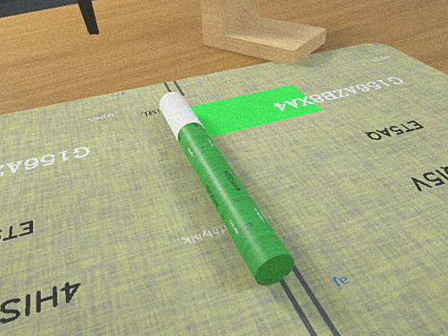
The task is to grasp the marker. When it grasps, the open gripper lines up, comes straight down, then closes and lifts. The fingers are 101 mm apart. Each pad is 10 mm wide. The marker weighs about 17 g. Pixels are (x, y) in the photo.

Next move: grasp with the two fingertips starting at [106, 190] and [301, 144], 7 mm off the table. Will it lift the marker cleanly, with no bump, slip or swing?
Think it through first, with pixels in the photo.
Way in: clear.
The fingers overlap it by 9 mm from their tips.
Width at the pads: 16 mm
Once gripped, the pads press on it head-on.
Weight: about 17 g
Center of mass: [209, 164], 1 mm horizontally from the middle of where it's gripped
The pads can hold that.
Answer: Yes
